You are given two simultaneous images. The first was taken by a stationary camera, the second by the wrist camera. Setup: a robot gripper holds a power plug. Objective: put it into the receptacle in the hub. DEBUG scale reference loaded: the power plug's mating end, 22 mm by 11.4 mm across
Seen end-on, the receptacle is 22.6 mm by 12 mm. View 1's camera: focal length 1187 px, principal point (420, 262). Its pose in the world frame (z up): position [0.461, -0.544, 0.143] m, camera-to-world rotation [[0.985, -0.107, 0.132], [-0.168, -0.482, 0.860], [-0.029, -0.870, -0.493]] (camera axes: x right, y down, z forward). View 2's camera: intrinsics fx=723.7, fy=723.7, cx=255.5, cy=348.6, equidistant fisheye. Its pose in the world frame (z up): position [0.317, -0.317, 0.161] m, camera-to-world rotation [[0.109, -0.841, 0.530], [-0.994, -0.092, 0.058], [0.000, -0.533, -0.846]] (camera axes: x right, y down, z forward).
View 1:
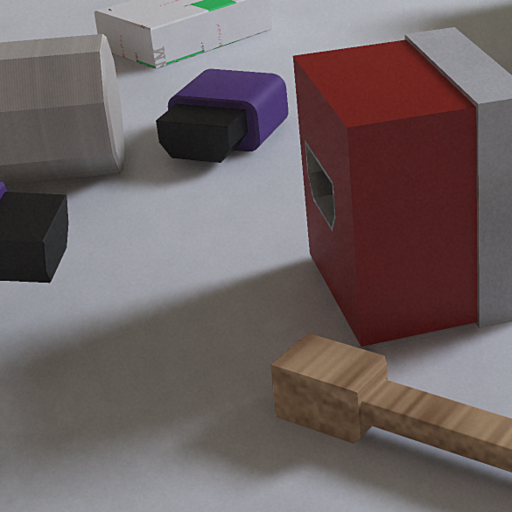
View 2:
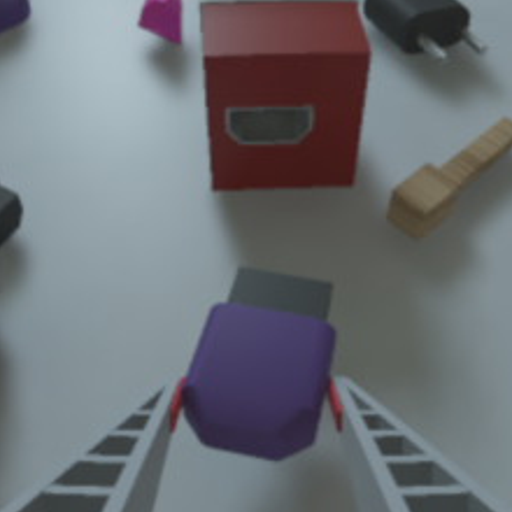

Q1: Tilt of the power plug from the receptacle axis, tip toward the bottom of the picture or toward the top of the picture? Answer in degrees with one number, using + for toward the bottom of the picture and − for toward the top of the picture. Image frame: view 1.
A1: 13
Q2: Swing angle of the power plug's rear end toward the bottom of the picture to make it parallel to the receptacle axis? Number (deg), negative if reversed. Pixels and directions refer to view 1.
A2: 13
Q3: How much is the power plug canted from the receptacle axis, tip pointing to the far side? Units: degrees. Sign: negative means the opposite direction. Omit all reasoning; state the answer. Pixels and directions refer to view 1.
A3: -12
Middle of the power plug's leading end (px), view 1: (57, 241)
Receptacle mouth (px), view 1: (320, 188)
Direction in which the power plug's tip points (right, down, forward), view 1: [1.00, 0.05, 0.08]
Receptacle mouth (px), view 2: (269, 125)
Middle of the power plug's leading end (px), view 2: (284, 290)
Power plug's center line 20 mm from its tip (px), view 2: (266, 355)
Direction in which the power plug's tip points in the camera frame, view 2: [0.23, -0.76, 0.61]
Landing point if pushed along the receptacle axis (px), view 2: (268, 130)
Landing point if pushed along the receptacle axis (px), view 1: (321, 195)
